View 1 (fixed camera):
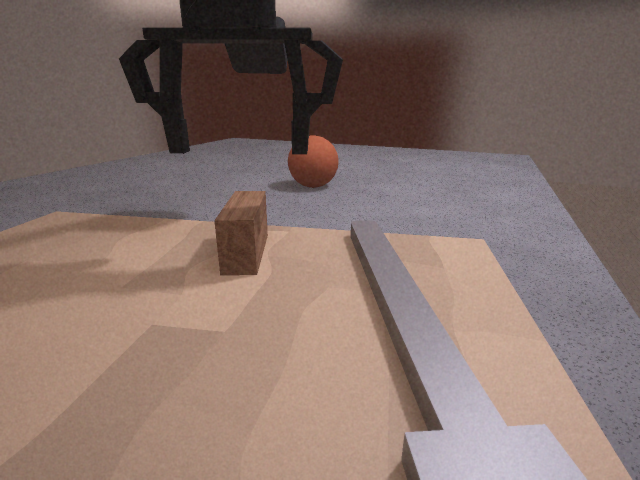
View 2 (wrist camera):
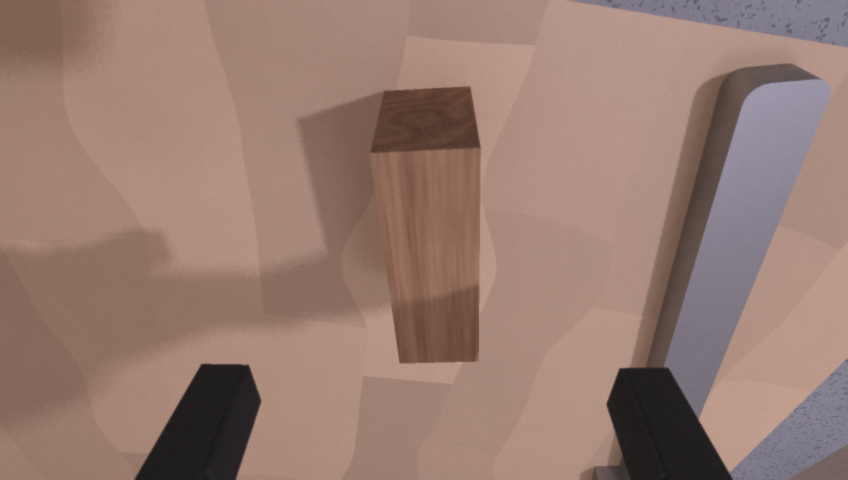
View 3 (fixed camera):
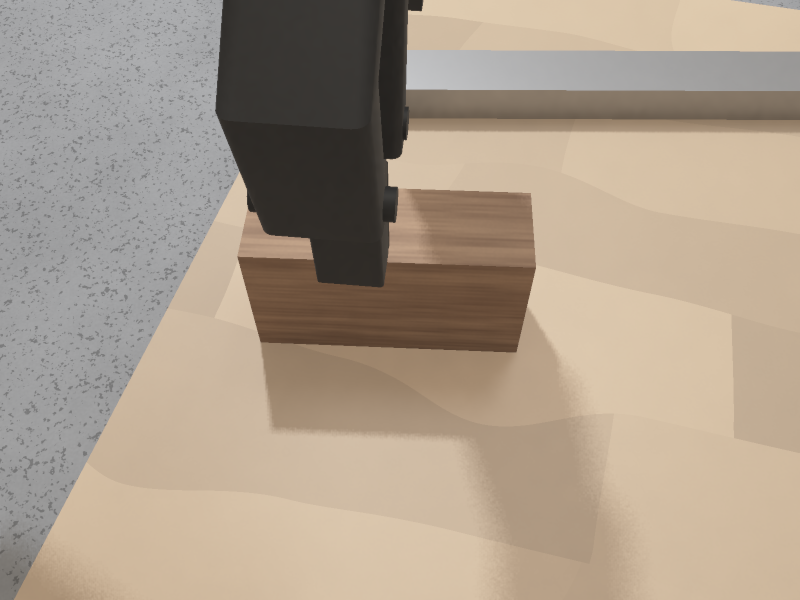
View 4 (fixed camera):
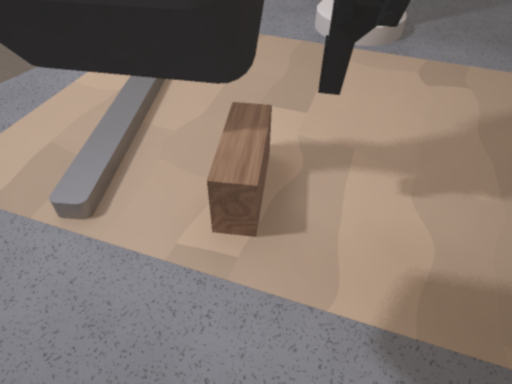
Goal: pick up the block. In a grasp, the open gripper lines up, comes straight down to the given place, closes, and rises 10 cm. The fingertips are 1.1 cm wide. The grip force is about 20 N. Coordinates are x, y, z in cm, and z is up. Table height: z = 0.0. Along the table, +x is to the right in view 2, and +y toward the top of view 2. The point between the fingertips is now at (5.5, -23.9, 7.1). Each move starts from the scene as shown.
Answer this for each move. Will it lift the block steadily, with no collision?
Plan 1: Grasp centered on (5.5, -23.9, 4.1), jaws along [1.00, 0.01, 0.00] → No.
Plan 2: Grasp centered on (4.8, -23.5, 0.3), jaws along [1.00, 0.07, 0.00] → Yes.
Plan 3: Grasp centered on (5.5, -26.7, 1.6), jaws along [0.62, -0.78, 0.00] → No.
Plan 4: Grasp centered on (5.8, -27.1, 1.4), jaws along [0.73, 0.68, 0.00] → No.
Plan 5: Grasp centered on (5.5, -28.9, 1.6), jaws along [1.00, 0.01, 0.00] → No.
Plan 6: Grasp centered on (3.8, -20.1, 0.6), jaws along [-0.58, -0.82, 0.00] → No.
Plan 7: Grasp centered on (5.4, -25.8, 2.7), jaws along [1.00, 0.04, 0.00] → Yes.
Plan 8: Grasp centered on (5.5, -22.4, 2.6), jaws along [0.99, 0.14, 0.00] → Yes.
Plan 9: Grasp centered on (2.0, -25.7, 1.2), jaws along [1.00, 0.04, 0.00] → No.
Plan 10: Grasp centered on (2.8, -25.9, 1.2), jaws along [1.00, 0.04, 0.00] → No.
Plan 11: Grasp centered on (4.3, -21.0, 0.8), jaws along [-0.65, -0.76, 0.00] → No.
